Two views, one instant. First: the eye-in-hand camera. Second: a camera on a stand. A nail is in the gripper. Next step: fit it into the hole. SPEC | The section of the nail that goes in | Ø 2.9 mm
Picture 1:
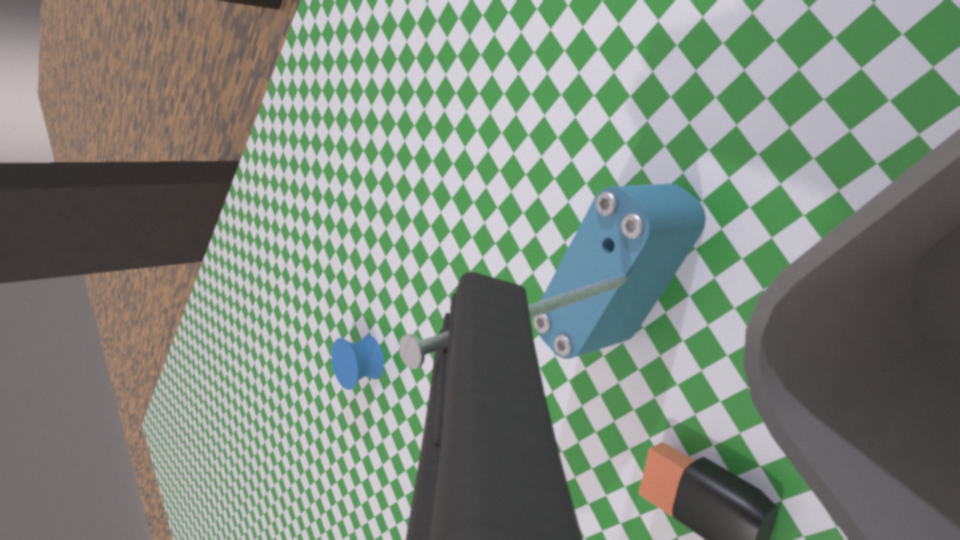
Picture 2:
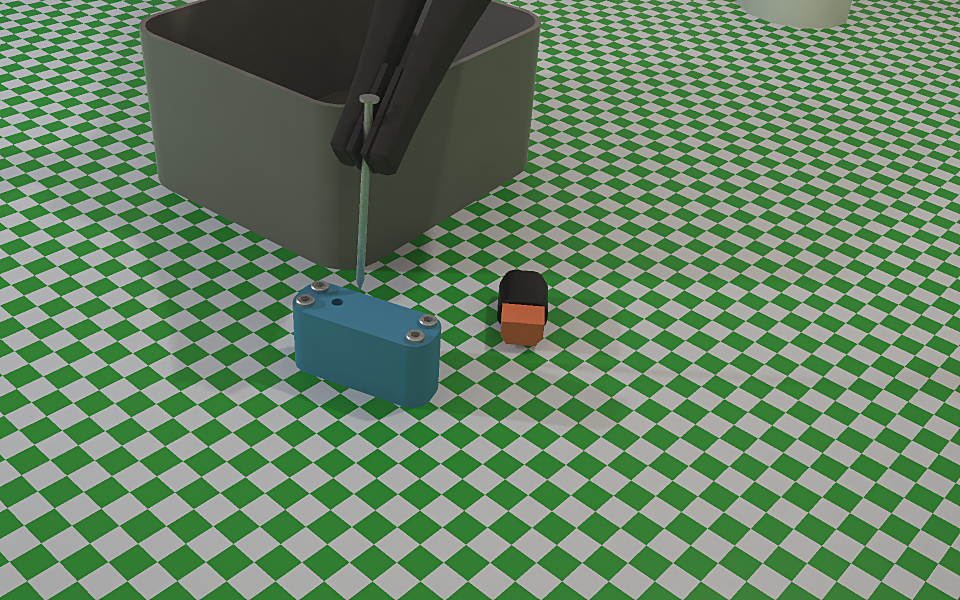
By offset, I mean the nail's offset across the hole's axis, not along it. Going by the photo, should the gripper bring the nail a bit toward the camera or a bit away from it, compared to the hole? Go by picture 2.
A bit toward the camera, 6.8 mm.
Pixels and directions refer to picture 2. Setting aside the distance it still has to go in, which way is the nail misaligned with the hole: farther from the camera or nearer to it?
Farther
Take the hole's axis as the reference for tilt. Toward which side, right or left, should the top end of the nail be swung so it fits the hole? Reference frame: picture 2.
left
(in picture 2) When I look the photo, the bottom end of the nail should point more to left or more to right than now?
right
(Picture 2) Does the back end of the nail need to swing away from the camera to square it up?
No
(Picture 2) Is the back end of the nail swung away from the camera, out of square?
Yes
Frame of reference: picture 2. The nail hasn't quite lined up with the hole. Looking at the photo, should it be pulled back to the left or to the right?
It should be pulled back to the left.
